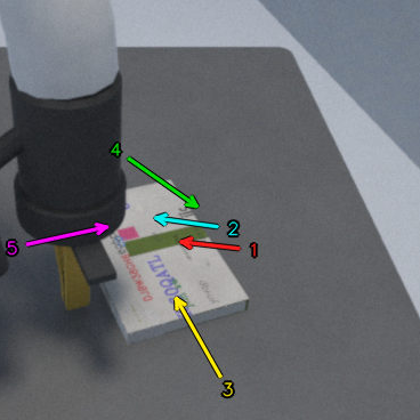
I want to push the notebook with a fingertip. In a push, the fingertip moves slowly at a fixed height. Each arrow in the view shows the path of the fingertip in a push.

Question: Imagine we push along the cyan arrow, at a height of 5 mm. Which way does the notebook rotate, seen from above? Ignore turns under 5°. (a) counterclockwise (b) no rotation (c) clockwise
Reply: a
